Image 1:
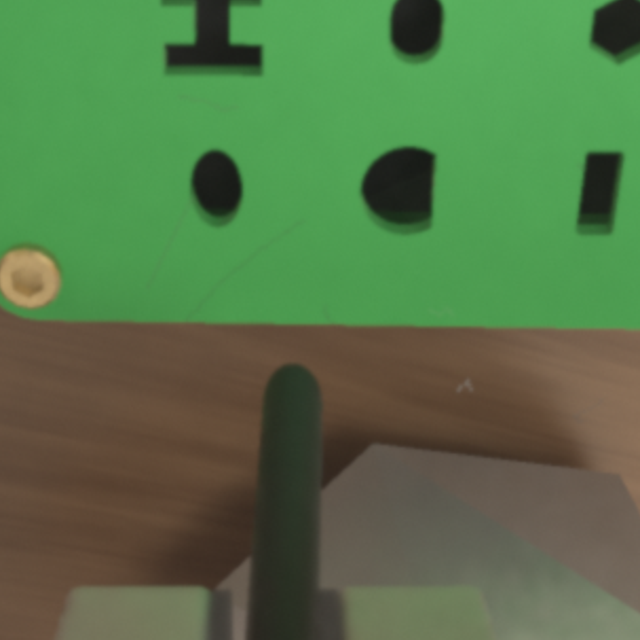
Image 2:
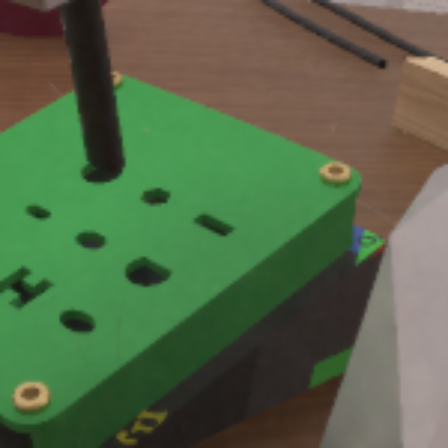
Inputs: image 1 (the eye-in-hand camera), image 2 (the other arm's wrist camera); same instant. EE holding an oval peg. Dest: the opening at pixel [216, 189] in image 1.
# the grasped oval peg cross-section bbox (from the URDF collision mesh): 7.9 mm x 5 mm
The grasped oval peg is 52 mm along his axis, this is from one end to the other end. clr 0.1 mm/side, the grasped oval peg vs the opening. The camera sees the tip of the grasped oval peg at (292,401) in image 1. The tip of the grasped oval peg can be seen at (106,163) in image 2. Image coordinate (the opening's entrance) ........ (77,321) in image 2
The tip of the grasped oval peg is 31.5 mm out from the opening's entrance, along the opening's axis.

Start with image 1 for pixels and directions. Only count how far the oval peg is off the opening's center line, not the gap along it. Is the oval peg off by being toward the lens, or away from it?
Away from the lens, 3.6 mm.

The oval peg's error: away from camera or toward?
Away from the camera.

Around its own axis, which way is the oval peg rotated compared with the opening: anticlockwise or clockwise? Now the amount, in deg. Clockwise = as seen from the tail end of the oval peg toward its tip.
0.0 degrees

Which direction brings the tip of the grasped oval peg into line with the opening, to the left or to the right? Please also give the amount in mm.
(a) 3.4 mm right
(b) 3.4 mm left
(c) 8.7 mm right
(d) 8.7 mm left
d
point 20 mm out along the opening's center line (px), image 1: (201,285)
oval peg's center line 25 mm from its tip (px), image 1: (284,594)
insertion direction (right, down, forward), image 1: [0.03, -0.62, 0.79]
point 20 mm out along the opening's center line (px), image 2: (61,232)
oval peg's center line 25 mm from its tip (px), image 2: (84,28)
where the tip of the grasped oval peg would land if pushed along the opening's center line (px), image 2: (126,308)
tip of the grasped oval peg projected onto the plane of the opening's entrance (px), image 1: (300,232)
